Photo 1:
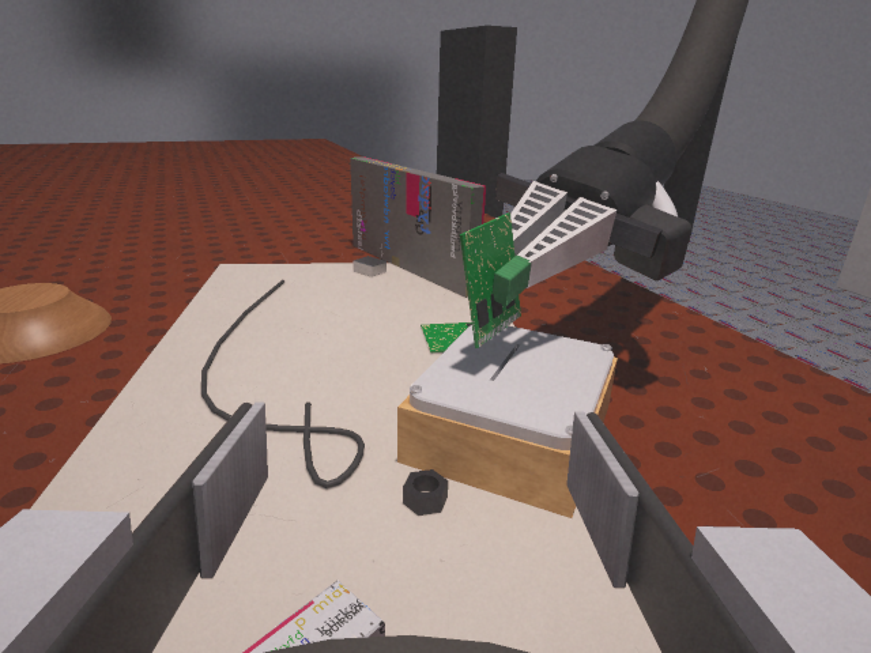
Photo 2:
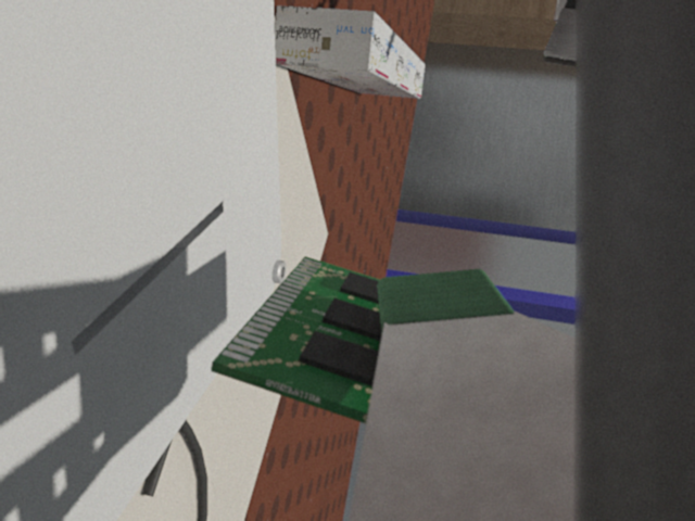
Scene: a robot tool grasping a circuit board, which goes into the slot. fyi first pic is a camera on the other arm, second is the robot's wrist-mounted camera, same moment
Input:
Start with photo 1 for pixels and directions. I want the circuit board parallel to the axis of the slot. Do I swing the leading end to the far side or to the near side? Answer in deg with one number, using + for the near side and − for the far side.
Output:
-2
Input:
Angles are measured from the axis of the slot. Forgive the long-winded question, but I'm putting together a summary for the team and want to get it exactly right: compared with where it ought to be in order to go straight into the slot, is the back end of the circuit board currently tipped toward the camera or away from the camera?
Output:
Away
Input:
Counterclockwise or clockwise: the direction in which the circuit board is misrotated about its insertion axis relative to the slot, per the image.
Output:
clockwise
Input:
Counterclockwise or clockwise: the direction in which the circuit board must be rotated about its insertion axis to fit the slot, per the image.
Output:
counterclockwise
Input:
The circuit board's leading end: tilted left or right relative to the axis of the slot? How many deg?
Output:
Right, 11°
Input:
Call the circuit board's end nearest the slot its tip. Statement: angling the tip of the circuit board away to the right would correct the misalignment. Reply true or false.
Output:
false
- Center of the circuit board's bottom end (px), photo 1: (499, 331)
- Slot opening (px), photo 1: (506, 361)
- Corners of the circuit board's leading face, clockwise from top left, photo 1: (475, 347), (518, 316), (520, 316), (478, 348)
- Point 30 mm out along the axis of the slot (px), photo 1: (510, 311)
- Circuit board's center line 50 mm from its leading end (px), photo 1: (488, 241)
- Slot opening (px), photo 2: (163, 263)
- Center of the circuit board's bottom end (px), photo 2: (267, 301)
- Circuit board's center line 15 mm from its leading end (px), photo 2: (353, 329)
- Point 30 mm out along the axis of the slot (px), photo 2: (337, 290)
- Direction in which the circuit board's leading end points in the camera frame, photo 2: [-0.95, -0.30, 0.10]
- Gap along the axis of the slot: 17.7 mm
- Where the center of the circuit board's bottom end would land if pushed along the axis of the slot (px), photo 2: (169, 285)
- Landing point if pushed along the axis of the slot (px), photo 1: (496, 360)
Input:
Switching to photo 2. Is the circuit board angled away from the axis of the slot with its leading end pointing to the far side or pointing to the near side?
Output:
Near side
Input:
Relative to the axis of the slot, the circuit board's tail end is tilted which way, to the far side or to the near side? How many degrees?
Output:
Far side, 7°
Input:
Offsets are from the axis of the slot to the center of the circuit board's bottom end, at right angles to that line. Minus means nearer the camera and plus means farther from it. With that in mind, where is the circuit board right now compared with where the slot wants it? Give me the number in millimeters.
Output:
+3.7 mm
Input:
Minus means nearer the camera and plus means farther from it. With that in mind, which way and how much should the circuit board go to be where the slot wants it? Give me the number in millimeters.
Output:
-3.7 mm
